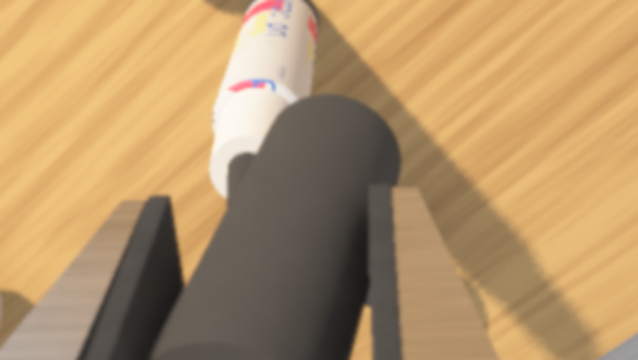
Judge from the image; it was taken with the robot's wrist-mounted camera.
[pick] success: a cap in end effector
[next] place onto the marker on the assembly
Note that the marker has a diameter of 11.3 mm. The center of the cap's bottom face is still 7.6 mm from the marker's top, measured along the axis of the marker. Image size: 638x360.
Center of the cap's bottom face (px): [333, 156]
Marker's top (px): [240, 208]
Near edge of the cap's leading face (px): [343, 94]
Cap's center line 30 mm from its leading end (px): [269, 319]
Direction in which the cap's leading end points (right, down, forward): [0.16, -0.55, 0.82]
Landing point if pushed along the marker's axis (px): [334, 130]

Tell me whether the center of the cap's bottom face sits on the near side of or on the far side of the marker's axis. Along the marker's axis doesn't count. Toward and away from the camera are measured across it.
Near side

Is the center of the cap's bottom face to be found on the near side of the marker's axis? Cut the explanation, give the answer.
Yes

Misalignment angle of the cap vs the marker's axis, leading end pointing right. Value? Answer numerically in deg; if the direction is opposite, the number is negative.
8.5

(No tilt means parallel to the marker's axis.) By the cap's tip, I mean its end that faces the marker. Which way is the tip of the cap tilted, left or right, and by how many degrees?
Right, 8.5 degrees

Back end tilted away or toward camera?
away

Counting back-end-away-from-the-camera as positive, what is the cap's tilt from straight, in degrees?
5.8 degrees

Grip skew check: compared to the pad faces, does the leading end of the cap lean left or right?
Right
